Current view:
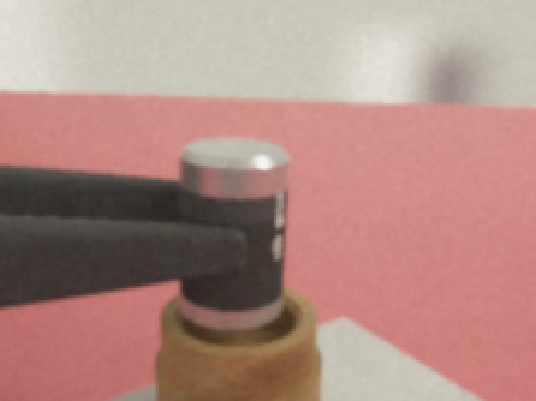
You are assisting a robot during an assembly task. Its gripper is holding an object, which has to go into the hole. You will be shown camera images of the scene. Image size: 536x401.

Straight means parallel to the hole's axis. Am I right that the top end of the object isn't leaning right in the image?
No

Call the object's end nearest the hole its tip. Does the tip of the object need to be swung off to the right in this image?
Yes.

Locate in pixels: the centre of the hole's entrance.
(239, 313)

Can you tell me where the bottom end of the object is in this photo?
(230, 310)

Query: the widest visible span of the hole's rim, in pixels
114

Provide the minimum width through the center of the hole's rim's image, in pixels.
54

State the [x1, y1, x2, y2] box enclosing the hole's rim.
[181, 288, 295, 343]

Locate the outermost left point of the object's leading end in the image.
(187, 310)

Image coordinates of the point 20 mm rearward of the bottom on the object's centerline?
(232, 243)

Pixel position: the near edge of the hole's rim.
(239, 343)

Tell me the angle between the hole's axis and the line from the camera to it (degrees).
62

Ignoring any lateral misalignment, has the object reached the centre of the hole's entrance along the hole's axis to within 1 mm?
Yes

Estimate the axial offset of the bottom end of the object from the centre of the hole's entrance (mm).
1

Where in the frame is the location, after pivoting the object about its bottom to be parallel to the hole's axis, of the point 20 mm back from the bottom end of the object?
(230, 243)

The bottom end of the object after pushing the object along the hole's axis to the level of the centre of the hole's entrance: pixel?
(230, 312)
